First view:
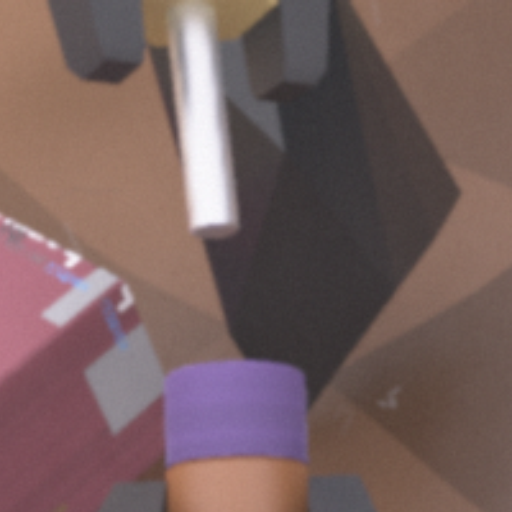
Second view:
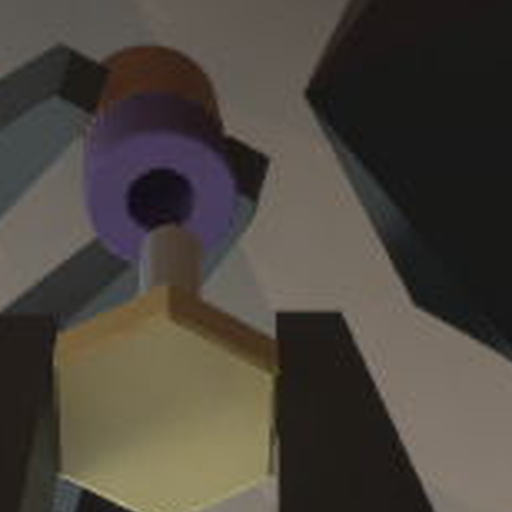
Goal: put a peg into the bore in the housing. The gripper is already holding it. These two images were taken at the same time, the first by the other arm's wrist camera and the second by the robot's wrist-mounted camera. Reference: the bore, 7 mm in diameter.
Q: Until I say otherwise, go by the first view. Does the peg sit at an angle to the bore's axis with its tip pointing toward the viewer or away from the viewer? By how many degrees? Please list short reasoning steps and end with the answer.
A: Tip at (214,232)
20 mm back along its center line: (195,59)
If it were straight, that would be at (209,61)
The difference has a component of 2.6 px toward the viewer
At about 3.79 px/mm, that's 2.6 / 3.79 = 0.7 mm
Its rear end leans asin(0.7 / 20) = 2° that way, so its tip points away from the viewer
Final answer: 2° away
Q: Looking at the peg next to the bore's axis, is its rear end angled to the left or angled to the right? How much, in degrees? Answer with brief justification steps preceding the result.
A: Tip at (214,232)
20 mm back along its center line: (195,59)
If it were straight, that would be at (209,61)
The difference has a component of 13.5 px to the left
At about 8.81 px/mm, that's 13.5 / 8.81 = 1.5 mm
Its rear end leans asin(1.5 / 20) = 4° that way, so its tip points to the right
Final answer: 4° left
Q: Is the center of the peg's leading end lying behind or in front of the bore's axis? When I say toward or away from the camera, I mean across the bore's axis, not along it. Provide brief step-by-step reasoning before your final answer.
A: The first view: tip at (214,232), bore at (234,376)
The second view: tip at (171,249), bore at (162,201)
Let g be the gap along the axis, d the offset away from the first view's camera, and s the offset to the right in the first view
s ≈ -1.7 mm
In the first view it looks 16.2 mm out along the axis: 0.98 g - 0.21 d = 16.2
In the second view it looks 4.6 mm out along the axis: 0.43 g - 0.74 d + 0.52 s = 4.6
Solving: g = 17.1 mm, d = 2.5 mm
Final answer: Behind
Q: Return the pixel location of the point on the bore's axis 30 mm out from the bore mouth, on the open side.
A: (225,112)
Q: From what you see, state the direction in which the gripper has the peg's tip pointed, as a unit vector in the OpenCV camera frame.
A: [0.11, 0.99, -0.03]
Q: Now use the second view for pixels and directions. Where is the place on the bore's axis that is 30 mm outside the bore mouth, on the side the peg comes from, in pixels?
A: (184,347)
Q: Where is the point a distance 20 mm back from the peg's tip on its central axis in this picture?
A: (168,356)
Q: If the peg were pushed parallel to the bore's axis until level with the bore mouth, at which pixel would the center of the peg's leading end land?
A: (159,172)
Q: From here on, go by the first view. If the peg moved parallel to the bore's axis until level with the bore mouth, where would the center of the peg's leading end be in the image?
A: (219,381)
